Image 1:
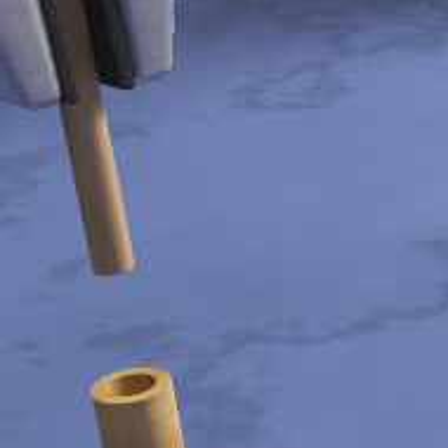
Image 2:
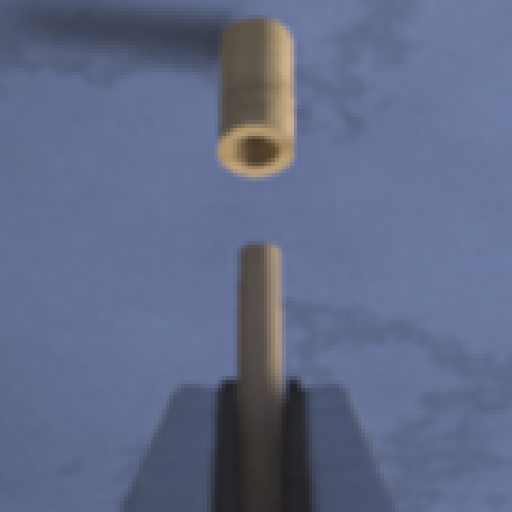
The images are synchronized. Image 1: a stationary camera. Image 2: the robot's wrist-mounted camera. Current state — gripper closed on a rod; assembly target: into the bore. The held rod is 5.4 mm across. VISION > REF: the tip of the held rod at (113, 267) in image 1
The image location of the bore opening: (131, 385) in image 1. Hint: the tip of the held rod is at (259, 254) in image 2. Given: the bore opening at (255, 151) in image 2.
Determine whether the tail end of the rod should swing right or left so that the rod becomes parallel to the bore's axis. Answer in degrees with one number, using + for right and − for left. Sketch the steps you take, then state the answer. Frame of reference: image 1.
Tip at (113, 267)
30 mm back along its center line: (69, 48)
If it were straight, that would be at (71, 50)
The difference has a component of 1.3 px left
At about 8.25 px/mm, that's 1.3 / 8.25 = 0.2 mm
Its tail end leans asin(0.2 / 30) = 0° that way
So: 0
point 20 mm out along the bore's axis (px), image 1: (104, 248)
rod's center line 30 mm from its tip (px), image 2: (260, 456)
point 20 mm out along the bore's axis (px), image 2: (255, 267)
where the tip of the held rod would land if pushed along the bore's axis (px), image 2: (259, 155)
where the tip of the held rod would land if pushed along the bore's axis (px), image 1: (136, 385)

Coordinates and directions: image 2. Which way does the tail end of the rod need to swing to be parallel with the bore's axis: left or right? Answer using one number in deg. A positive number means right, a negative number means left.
0
